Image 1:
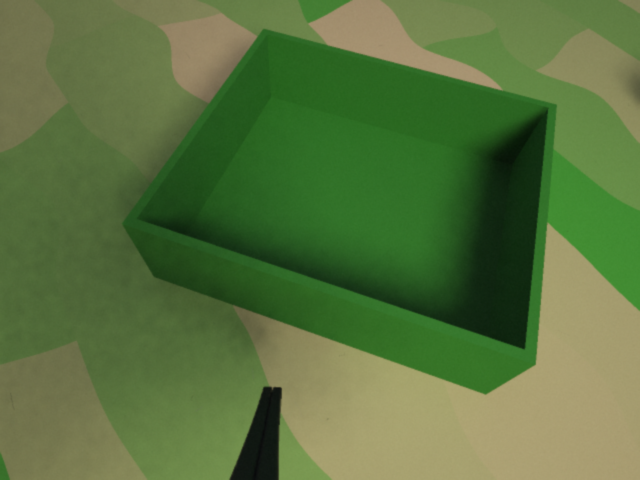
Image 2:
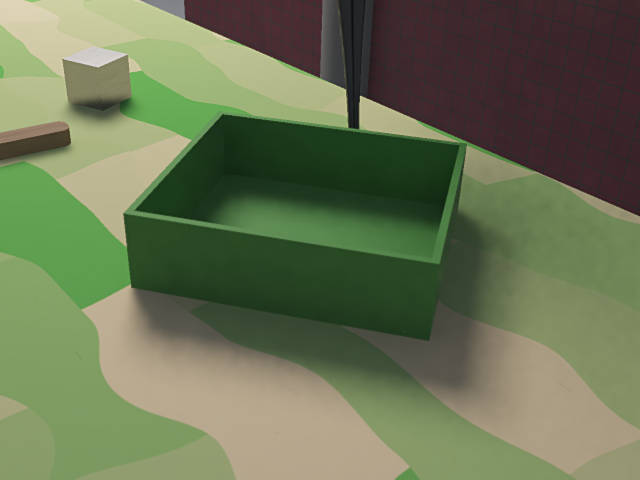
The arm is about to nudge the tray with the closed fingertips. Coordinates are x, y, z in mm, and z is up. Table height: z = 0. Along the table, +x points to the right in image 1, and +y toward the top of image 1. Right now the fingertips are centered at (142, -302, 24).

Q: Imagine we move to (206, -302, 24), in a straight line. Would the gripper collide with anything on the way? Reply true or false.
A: false

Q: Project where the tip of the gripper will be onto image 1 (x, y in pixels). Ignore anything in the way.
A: (445, 394)
